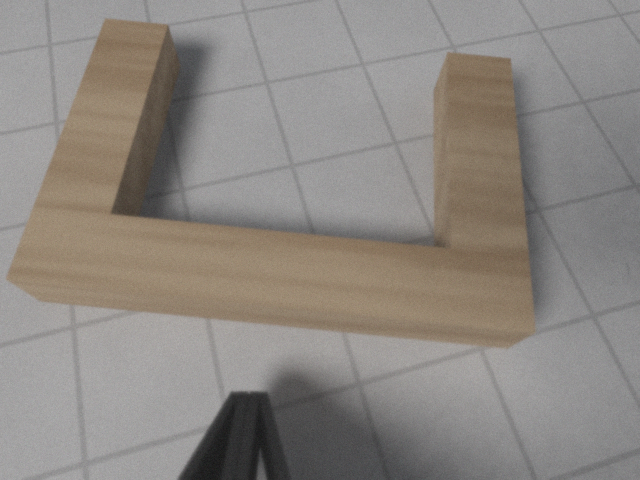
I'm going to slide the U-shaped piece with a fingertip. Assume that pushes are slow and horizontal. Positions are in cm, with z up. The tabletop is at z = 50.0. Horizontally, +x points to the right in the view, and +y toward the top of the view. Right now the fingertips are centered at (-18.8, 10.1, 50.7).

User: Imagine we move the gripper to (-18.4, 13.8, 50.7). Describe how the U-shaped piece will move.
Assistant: It slides along with almost no turn.

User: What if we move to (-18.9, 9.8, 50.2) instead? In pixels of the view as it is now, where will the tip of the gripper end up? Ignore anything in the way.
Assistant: (246, 431)

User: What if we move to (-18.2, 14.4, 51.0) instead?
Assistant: (286, 218)

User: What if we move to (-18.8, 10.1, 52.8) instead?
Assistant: (238, 404)

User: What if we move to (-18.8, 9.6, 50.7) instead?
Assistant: (248, 440)

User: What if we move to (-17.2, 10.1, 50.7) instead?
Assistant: (330, 417)

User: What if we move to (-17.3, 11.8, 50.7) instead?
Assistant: (320, 330)
